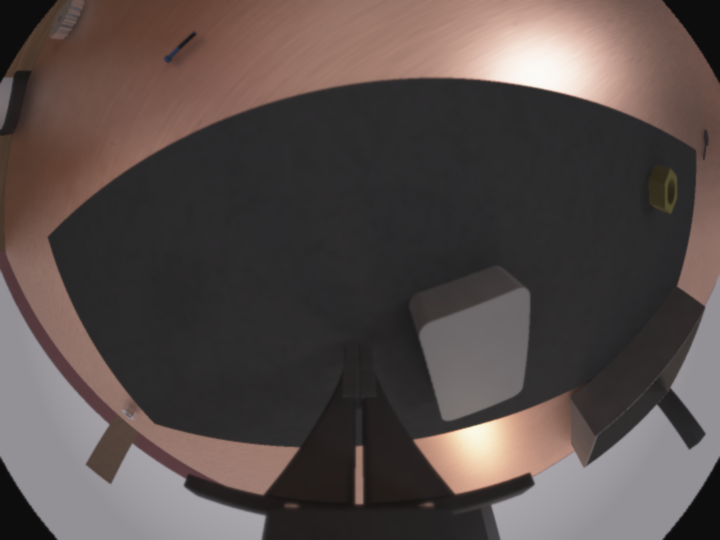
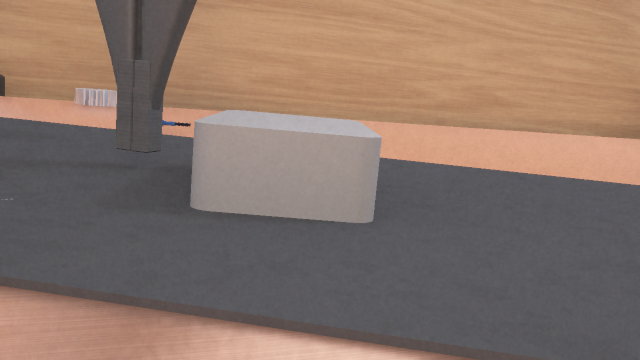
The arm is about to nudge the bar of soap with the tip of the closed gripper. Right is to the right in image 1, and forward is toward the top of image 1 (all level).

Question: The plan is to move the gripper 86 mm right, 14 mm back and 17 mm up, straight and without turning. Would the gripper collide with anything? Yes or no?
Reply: Yes

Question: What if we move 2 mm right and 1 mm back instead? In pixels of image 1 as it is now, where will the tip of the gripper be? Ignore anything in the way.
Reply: [362, 351]

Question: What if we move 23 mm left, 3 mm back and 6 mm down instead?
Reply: [317, 346]

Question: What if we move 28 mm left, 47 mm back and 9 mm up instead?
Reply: [313, 413]

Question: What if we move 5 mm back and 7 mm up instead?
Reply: [358, 368]
